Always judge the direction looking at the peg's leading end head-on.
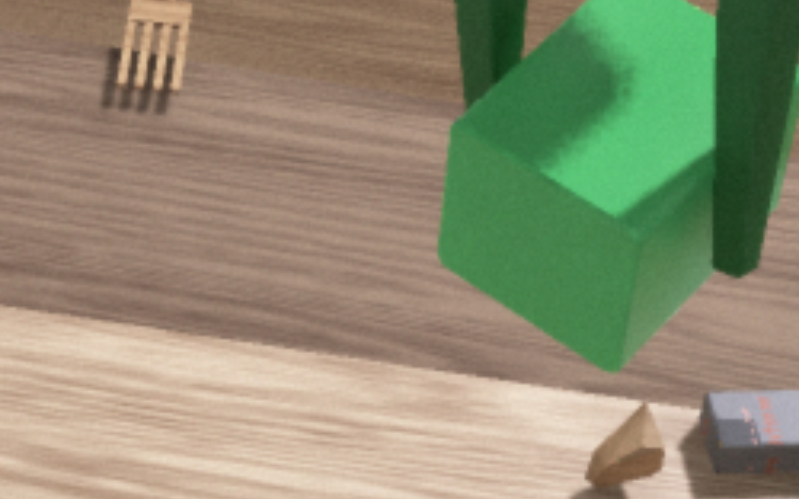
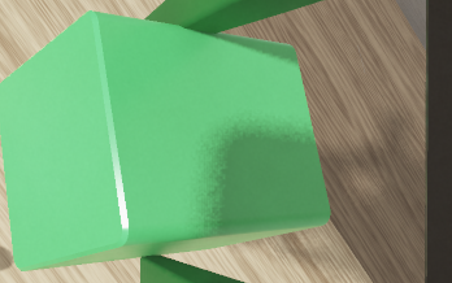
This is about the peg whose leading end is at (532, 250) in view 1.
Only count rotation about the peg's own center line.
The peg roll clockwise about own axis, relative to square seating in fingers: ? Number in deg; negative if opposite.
15
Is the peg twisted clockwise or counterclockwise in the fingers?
clockwise
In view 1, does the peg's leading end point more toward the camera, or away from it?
toward
